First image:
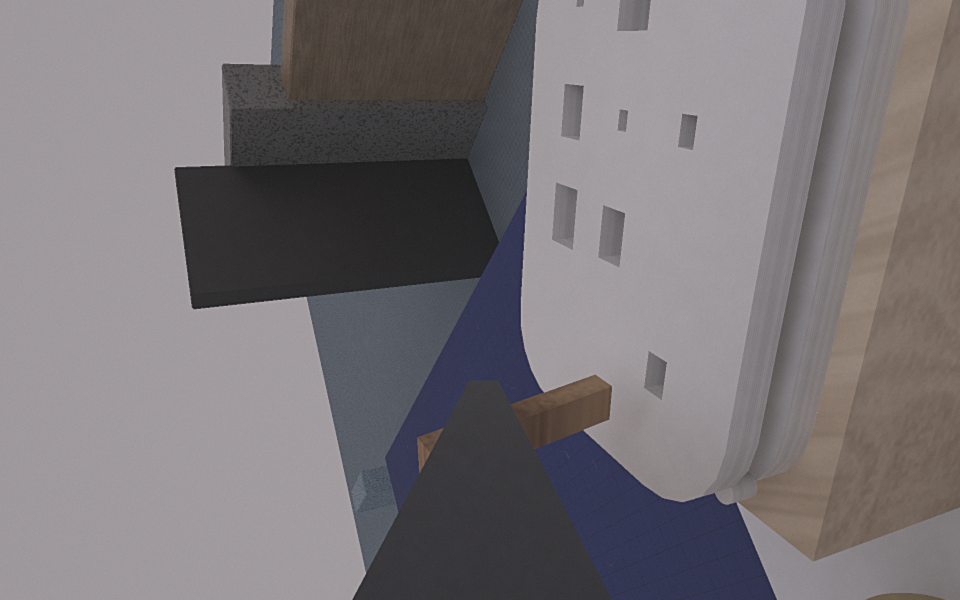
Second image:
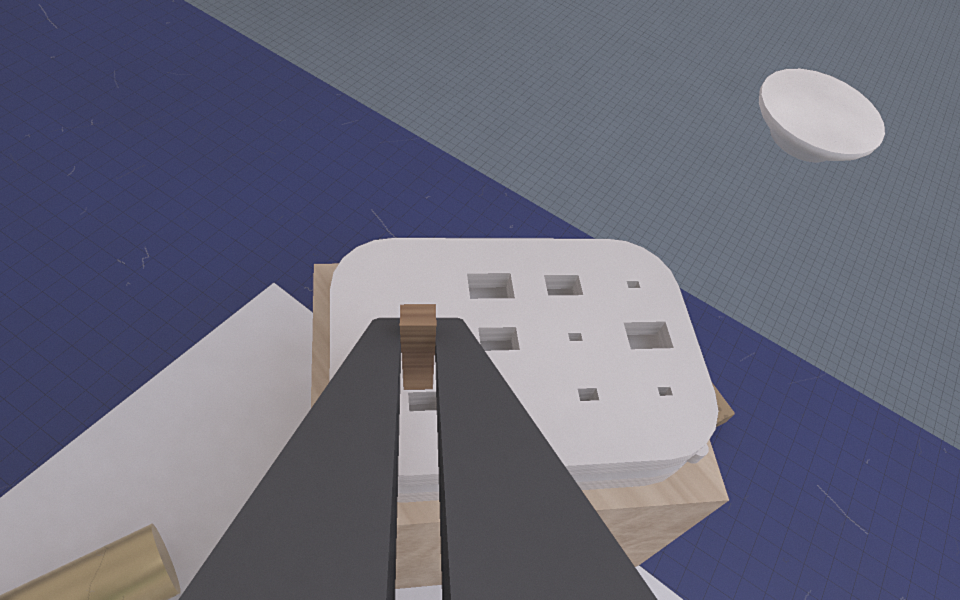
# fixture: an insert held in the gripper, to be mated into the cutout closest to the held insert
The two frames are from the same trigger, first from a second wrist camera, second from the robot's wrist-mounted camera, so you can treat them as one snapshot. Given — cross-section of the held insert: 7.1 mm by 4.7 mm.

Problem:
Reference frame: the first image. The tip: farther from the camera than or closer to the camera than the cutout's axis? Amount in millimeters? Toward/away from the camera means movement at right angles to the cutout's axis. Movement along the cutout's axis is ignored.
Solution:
Farther, 1.2 mm

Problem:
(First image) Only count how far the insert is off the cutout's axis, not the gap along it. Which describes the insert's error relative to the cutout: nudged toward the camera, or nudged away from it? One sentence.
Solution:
It's nudged away from the camera.

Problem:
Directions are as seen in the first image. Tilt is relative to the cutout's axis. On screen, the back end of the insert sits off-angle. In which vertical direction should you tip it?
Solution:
Up

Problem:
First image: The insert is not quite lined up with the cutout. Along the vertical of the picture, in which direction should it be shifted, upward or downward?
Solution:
Upward

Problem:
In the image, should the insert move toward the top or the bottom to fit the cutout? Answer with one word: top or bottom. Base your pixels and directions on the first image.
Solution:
top
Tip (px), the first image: [602, 396]
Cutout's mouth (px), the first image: [655, 375]
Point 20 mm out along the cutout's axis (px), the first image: [562, 393]
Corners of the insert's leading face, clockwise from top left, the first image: [595, 374], [612, 386], [609, 419], [593, 407]
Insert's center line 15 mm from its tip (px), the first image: [534, 422]
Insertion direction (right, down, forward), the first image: [0.91, -0.11, 0.39]
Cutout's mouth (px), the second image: [423, 401]
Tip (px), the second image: [418, 380]
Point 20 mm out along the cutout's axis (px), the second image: [430, 363]
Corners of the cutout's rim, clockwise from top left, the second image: [408, 392], [438, 391], [439, 410], [409, 411]
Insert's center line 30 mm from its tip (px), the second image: [418, 327]
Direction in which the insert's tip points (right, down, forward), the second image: [-0.08, 0.47, 0.88]
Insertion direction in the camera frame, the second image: [-0.15, 0.56, 0.81]
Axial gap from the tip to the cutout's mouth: 11.5 mm
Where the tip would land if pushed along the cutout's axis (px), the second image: [414, 401]
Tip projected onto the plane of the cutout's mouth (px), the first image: [653, 386]
